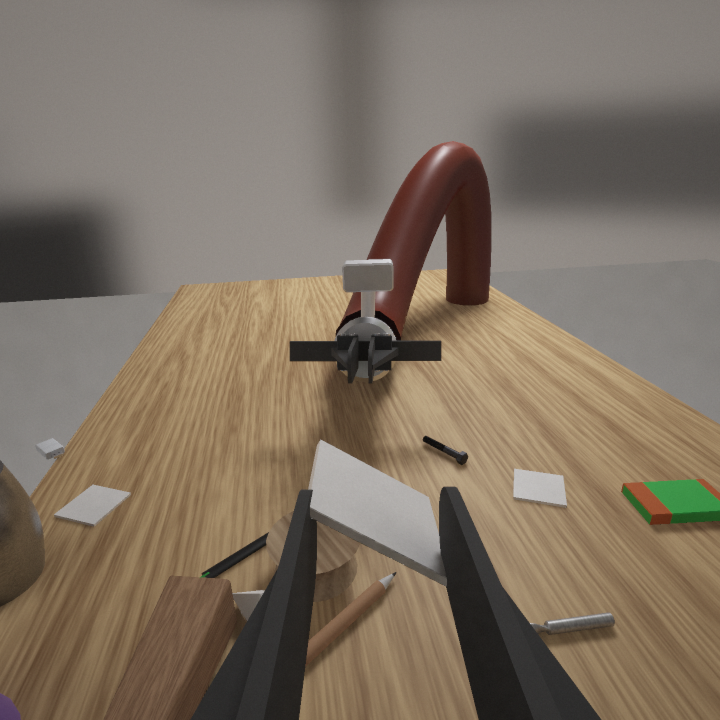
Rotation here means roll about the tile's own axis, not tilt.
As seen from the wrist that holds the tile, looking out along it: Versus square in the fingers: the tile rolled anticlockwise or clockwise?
clockwise
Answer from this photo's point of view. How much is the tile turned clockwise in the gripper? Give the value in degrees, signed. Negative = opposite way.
31
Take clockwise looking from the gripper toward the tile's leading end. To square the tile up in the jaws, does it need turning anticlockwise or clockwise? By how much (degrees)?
anticlockwise, 31°
